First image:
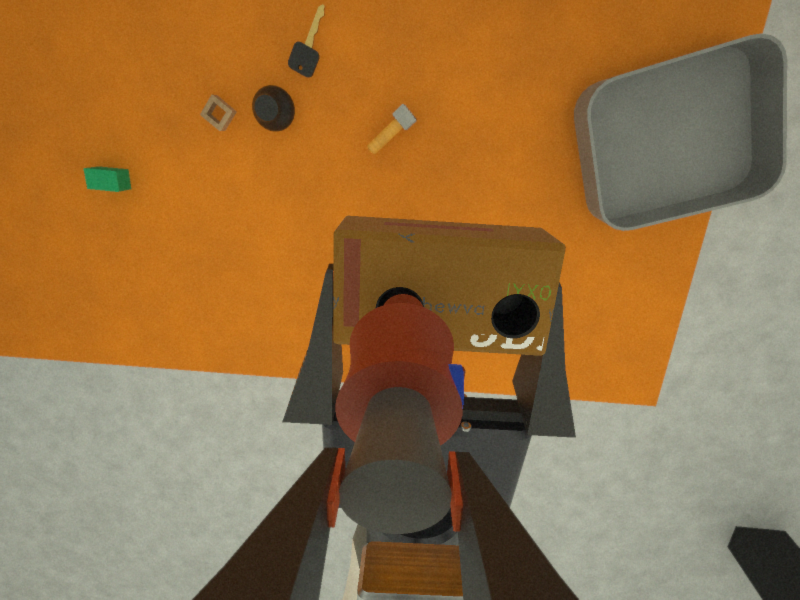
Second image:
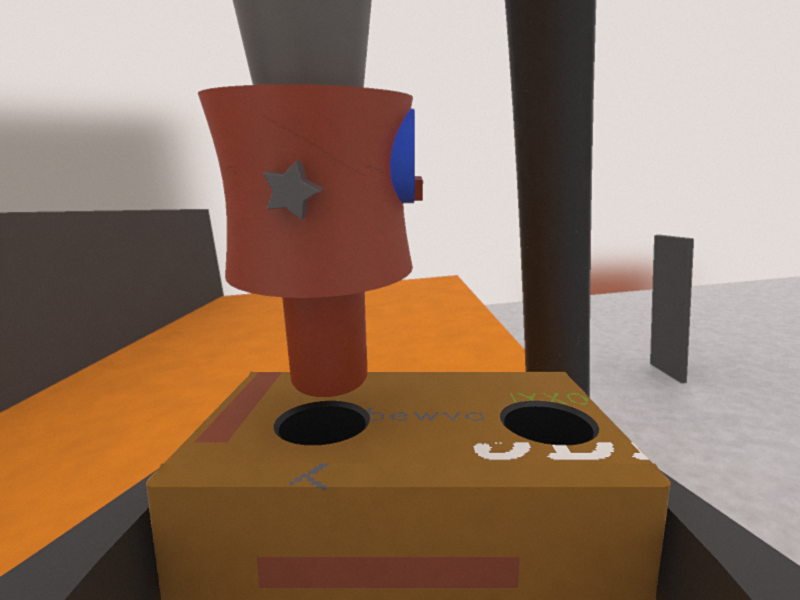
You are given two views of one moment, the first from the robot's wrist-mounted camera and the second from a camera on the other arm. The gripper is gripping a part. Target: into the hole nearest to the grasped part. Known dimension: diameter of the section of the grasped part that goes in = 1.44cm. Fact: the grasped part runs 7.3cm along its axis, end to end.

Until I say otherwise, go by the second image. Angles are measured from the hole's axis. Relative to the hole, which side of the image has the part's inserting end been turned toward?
Right

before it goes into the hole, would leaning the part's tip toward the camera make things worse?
no

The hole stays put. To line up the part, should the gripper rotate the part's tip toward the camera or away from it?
Rotate the tip 8° toward the camera.

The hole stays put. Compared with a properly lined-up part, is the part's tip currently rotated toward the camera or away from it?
The tip is rotated 8° away from the camera.

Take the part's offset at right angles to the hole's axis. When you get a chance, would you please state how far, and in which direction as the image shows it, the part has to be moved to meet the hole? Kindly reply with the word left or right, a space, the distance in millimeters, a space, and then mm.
left 1.7 mm

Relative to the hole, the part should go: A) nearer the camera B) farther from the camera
A
